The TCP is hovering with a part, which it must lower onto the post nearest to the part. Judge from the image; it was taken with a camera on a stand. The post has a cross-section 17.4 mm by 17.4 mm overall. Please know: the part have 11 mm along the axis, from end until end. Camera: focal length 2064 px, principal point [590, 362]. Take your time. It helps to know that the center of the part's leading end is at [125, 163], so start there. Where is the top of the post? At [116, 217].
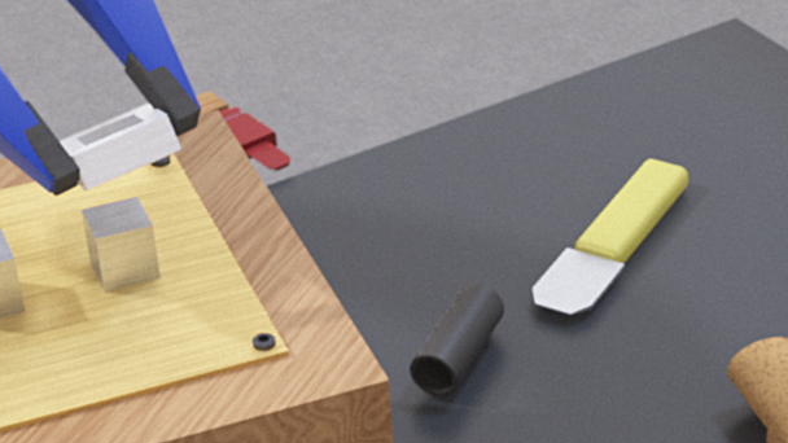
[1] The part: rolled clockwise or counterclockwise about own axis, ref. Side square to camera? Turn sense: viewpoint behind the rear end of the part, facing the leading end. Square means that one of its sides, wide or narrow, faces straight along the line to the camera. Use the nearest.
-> counterclockwise

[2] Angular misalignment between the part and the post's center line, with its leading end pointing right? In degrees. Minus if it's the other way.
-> +15

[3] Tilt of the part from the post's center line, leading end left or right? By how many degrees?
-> right, 15°

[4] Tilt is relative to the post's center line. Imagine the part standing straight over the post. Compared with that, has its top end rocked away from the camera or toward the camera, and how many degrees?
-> Away from the camera, 20 degrees.

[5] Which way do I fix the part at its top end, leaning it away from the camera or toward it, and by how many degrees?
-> Toward the camera, 20°

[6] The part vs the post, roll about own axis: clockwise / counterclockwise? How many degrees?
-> counterclockwise, 1°

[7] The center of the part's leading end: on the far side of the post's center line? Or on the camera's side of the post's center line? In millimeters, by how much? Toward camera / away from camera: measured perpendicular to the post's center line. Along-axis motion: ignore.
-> camera's side, 1 mm

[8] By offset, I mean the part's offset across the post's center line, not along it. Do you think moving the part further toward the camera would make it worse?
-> Yes

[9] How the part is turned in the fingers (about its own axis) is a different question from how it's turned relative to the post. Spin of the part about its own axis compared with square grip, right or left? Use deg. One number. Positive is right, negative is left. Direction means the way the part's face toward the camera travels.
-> -16
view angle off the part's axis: 79°
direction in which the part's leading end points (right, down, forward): [0.32, 0.88, 0.35]
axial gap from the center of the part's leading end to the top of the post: 19 mm
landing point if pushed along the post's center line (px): [133, 217]
